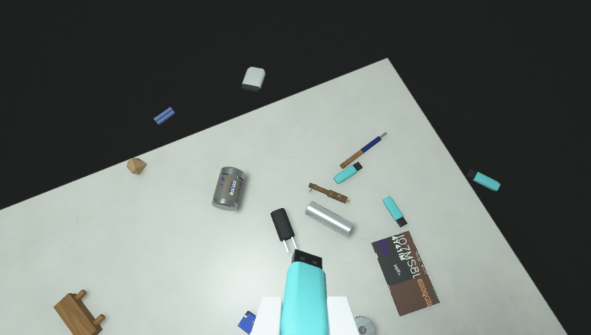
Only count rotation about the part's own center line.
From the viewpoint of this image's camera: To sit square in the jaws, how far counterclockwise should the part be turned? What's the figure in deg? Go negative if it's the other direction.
20
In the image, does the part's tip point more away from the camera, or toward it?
Away
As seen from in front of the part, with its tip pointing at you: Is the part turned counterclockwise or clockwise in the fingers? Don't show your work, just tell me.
Counterclockwise
